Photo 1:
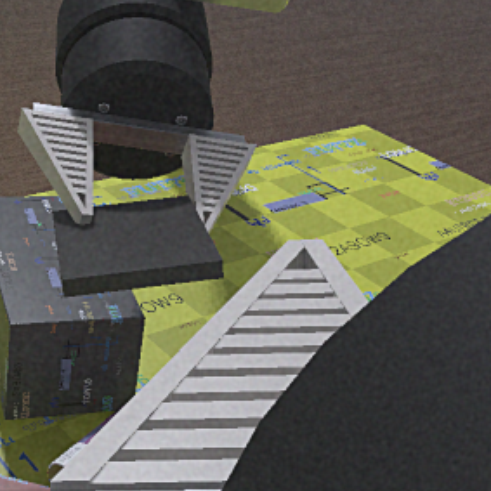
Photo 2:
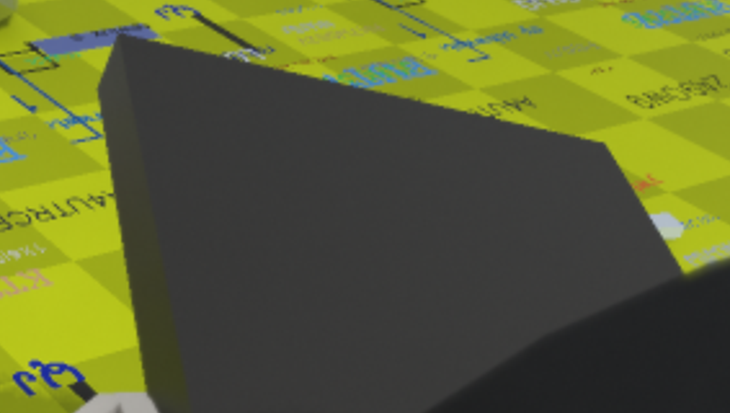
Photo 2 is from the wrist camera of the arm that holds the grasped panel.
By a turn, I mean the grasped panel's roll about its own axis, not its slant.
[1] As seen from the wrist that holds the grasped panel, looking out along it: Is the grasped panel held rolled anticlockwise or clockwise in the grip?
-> Clockwise
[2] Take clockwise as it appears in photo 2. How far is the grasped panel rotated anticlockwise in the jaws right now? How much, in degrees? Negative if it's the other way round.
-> -16
